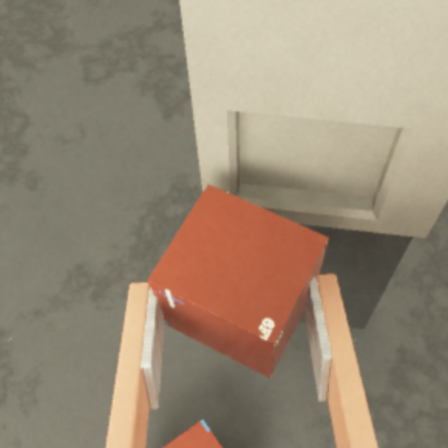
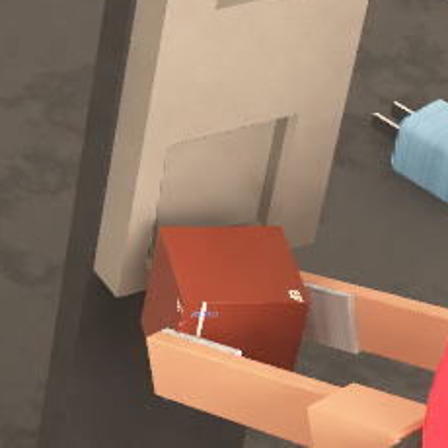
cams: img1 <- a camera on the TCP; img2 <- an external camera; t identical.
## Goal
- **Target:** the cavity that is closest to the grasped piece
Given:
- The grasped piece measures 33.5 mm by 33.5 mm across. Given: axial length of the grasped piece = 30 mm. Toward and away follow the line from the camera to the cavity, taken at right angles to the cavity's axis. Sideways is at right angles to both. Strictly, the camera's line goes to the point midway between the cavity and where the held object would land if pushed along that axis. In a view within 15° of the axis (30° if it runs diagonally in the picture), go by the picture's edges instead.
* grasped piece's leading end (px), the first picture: (265, 239)
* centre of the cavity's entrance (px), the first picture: (310, 171)
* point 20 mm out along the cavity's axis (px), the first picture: (303, 239)
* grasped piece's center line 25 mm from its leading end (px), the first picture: (222, 316)
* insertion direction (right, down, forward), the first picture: [0.14, -0.89, 0.44]
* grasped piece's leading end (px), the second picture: (210, 273)
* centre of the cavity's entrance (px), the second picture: (221, 192)
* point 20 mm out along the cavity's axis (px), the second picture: (263, 236)
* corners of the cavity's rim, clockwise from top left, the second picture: (172, 149), (292, 120), (268, 232), (151, 264)
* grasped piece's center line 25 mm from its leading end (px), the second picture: (231, 338)
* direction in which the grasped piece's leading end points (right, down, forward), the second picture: [-0.12, -0.54, 0.83]
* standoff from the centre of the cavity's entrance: 13.2 mm
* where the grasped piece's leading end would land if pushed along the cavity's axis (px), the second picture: (184, 244)
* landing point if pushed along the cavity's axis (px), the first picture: (271, 198)
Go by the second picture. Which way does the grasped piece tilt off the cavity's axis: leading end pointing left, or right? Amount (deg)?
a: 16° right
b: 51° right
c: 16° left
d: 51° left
a
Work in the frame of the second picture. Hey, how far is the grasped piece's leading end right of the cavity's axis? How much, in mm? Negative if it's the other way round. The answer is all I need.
-17.3
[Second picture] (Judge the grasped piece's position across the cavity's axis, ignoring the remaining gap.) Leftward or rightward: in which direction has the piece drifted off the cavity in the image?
Leftward
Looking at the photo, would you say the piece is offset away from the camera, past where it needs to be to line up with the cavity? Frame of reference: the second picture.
Yes
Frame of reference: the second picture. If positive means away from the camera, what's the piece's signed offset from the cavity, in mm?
+5.7 mm
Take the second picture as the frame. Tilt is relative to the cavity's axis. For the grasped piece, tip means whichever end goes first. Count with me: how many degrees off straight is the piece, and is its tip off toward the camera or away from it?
12 degrees, away from the camera.
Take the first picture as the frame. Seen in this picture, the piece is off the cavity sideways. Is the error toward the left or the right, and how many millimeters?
Toward the left, 9.6 mm
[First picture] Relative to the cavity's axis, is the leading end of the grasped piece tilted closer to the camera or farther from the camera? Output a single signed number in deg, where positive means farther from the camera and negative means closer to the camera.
-1
